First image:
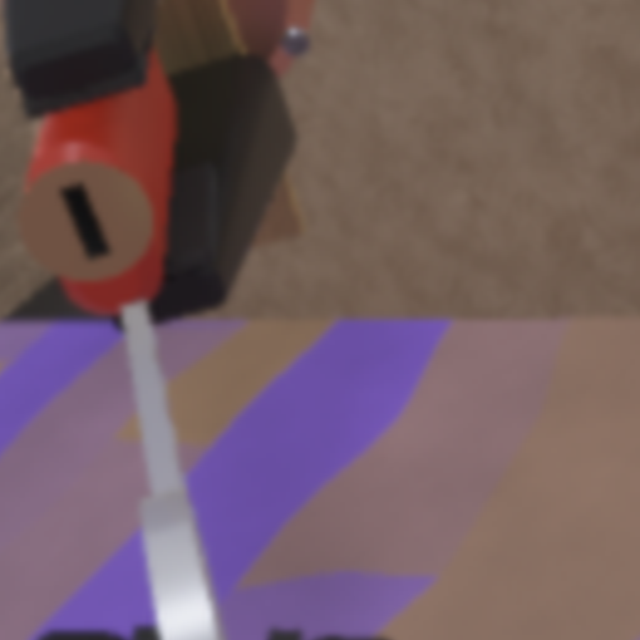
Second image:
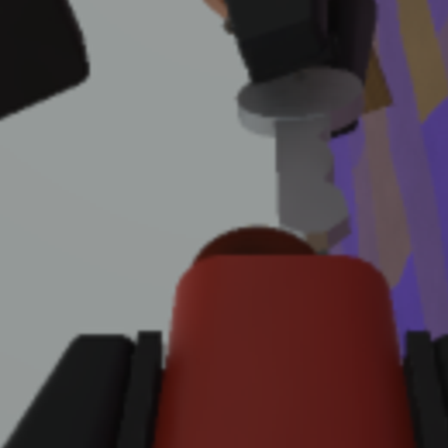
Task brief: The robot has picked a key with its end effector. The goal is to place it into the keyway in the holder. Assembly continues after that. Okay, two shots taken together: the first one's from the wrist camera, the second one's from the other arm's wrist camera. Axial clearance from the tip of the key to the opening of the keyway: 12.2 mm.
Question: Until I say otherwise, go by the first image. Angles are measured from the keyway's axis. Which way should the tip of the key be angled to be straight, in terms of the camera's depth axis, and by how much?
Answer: Toward the camera, 5.6°
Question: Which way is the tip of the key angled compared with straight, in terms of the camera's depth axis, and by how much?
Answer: Away from the camera, 5.6°
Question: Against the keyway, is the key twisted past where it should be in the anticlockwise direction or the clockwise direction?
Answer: clockwise
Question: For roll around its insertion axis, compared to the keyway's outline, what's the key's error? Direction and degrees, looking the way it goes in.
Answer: Clockwise 6.2°
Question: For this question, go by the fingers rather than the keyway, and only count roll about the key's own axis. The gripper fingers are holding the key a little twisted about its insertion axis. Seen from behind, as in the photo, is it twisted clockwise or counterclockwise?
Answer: Counterclockwise
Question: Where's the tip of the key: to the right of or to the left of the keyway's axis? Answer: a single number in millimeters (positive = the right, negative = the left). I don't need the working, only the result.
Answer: +7
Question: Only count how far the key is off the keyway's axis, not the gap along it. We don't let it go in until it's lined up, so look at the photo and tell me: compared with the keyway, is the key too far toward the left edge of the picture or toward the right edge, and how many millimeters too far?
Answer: Toward the right edge, 7 mm
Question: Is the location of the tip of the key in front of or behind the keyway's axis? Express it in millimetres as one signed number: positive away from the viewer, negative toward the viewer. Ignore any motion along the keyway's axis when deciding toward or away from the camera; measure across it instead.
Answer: +4
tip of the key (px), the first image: [140, 327]
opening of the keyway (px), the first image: [85, 221]
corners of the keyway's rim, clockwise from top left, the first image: [58, 189], [83, 181], [112, 253], [88, 260]
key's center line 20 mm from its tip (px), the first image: [162, 447]
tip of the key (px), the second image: [316, 241]
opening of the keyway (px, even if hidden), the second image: [257, 285]
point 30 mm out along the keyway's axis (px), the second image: [261, 121]
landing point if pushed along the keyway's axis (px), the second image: [321, 322]
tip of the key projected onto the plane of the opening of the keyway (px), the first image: [147, 261]
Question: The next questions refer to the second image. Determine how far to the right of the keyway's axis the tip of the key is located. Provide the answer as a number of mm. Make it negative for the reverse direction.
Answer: +7
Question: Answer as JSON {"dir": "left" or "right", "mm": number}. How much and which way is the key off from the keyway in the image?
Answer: {"dir": "right", "mm": 7}
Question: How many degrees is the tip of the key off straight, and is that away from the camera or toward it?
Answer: 10.2°, toward the camera
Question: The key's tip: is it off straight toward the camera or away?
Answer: Toward, by 10.2°.
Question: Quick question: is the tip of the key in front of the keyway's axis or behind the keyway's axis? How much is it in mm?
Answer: 5 mm behind
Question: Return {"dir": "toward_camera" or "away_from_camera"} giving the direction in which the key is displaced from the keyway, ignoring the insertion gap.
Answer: {"dir": "away_from_camera"}
